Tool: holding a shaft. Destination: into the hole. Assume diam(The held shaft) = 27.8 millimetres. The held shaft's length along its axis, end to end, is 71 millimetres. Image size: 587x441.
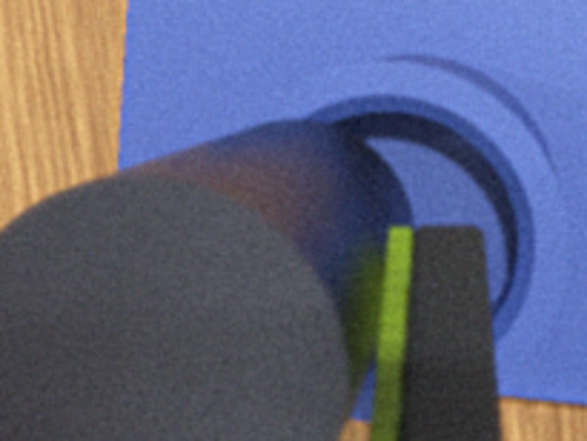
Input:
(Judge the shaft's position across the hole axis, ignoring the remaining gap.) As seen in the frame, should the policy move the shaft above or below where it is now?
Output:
Below
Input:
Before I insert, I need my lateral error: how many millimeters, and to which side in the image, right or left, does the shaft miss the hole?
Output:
10.3 mm, left
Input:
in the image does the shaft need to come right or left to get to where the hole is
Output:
right
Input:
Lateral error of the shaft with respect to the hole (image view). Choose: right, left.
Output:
Left
